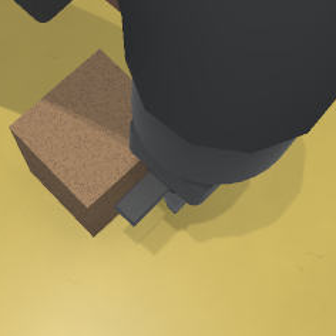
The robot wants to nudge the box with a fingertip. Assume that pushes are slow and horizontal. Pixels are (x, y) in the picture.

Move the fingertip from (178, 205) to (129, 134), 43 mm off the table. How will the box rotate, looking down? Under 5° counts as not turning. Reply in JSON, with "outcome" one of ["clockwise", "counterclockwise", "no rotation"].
{"outcome": "counterclockwise"}

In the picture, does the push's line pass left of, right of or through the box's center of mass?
Right of it

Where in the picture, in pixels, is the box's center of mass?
(96, 150)
